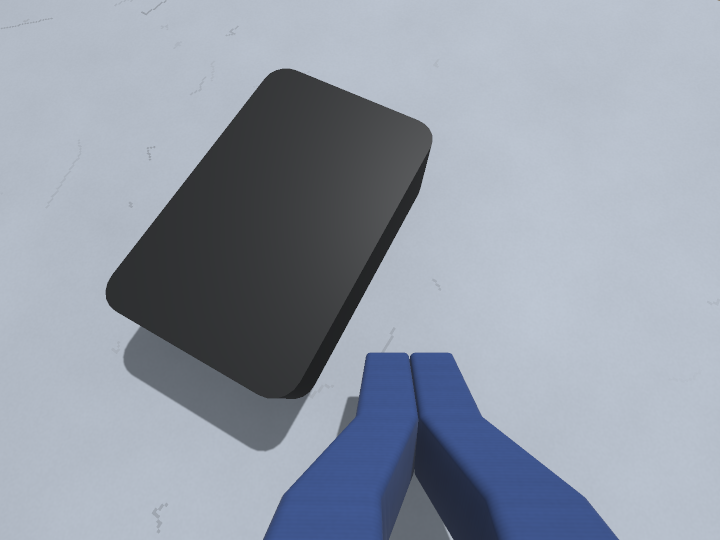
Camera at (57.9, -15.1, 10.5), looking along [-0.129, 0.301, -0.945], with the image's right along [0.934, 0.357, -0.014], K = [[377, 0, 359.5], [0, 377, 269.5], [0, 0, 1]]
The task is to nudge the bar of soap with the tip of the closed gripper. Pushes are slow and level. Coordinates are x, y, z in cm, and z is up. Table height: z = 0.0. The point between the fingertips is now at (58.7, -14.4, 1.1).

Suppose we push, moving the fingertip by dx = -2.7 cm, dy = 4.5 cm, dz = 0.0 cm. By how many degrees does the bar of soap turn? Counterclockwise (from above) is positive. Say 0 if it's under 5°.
15

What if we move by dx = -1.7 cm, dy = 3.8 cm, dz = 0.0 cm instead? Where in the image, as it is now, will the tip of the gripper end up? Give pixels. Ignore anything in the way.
(391, 224)
